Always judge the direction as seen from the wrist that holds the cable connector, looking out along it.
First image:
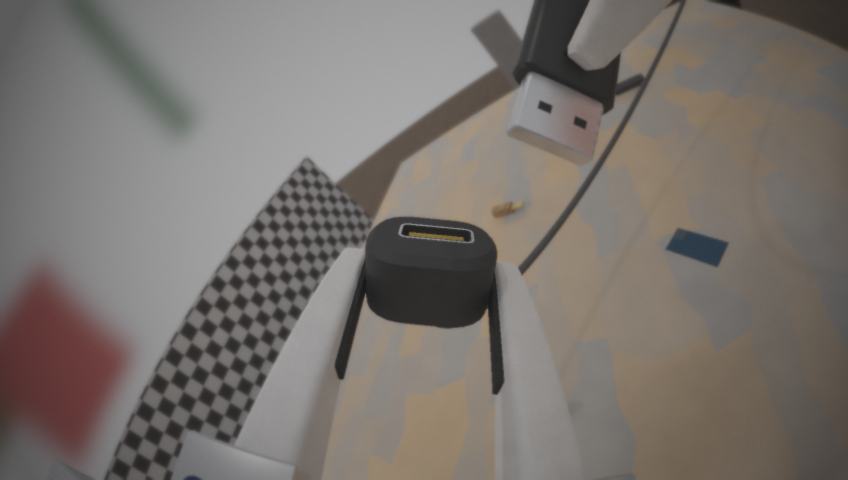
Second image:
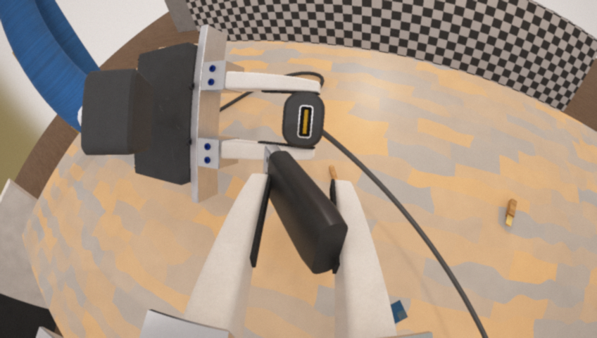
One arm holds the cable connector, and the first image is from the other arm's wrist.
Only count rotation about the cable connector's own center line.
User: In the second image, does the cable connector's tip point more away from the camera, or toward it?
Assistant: Away
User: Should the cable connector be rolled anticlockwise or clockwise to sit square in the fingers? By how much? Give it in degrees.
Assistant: 3.6° anticlockwise
